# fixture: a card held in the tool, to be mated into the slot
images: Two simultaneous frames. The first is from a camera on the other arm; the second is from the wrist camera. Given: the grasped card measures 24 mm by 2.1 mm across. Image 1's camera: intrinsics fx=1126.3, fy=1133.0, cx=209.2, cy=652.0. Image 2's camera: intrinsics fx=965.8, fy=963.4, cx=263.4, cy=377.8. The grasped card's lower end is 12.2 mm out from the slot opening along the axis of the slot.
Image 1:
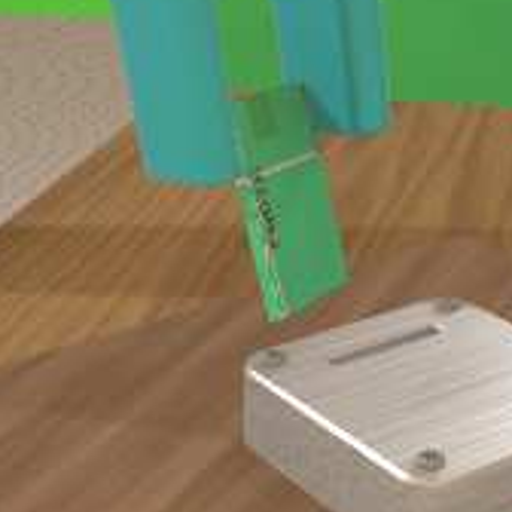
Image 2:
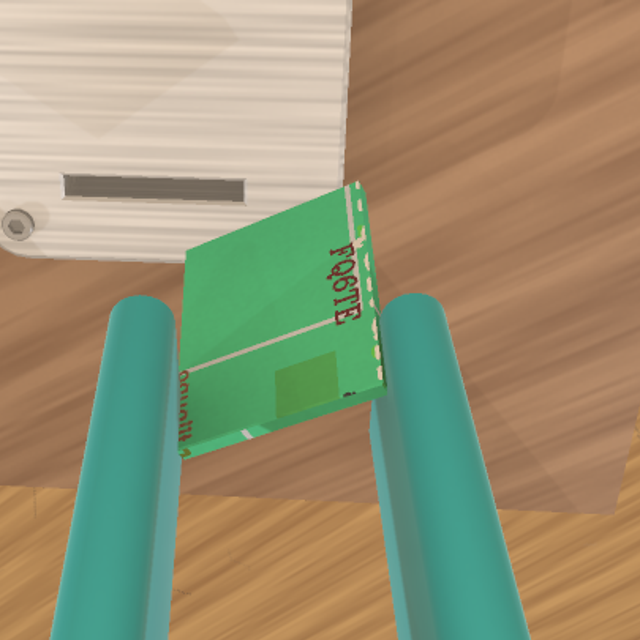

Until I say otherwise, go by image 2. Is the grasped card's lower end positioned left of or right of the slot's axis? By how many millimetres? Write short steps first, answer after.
Leading end at x=273, y=221, slot at x=153, y=189
Gap along the axis ≈ 12.2 mm
Pushed straight in, it lands at x=278, y=190
Its miss has a component of 118.6 px right
Scale that way ≈ 7.38 px/mm
Offset = 118.6 / 7.38 = 16.1 mm
Final answer: Right, 16.1 mm
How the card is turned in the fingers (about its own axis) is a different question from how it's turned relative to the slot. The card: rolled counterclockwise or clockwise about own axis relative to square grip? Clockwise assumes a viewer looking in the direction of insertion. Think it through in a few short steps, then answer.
Across its leading end, its midline runs from x=190, y=254 to x=362, y=185
Square in the fingers, that would run from x=176, y=222 to x=369, y=220
So it's rolled about 27° counterclockwise
Final answer: Counterclockwise
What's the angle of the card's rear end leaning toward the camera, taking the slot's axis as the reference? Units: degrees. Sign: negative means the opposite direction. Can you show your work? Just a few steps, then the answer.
Leading end at x=273, y=221
30 mm back along its center line: x=278, y=409
If it were straight, that would be at x=255, y=327
The difference has a component of 78.3 px away from the camera
At about 8.7 px/mm, that's 78.3 / 8.7 = 9.0 mm
Its rear end leans asin(9.0 / 30) = 17° that way, so its leading end points toward the camera
Final answer: -17
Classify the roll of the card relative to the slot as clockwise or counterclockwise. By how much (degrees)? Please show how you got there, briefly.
Across its leading end, its midline runs from x=190, y=254 to x=362, y=185
Matched to the slot, that would run from x=176, y=222 to x=369, y=220
So it's rolled about 27° counterclockwise
Final answer: Counterclockwise, 27 deg
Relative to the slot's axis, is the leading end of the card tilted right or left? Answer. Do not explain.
Left
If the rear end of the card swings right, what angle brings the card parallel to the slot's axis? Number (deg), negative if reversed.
-11
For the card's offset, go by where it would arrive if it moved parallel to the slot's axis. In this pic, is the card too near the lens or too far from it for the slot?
Too near
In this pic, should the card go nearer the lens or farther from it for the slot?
Farther
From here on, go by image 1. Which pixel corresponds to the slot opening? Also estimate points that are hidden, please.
x=385, y=343
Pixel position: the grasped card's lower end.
x=311, y=301
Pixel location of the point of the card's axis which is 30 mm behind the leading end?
x=265, y=106
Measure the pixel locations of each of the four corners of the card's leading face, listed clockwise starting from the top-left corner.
x=270, y=323, x=338, y=283, x=348, y=281, x=281, y=321
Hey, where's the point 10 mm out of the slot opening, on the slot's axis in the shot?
x=390, y=289
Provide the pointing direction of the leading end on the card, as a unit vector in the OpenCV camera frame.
[0.27, 0.87, 0.41]
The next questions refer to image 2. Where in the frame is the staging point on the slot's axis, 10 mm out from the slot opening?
x=140, y=214
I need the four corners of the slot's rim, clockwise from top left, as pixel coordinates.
x=62, y=176, x=243, y=181, x=243, y=202, x=64, y=197
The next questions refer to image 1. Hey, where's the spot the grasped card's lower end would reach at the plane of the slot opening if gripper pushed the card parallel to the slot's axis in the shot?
x=309, y=369
